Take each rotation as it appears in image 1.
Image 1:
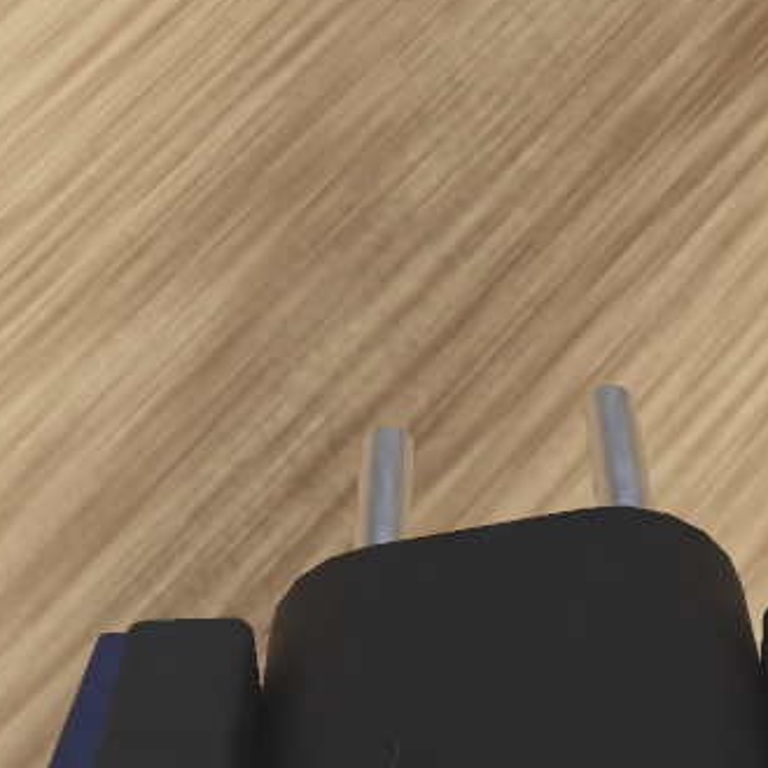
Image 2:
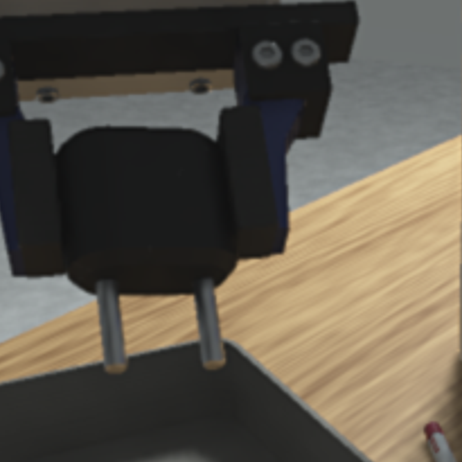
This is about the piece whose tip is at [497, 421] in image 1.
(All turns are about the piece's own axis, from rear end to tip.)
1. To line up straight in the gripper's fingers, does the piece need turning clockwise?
Yes
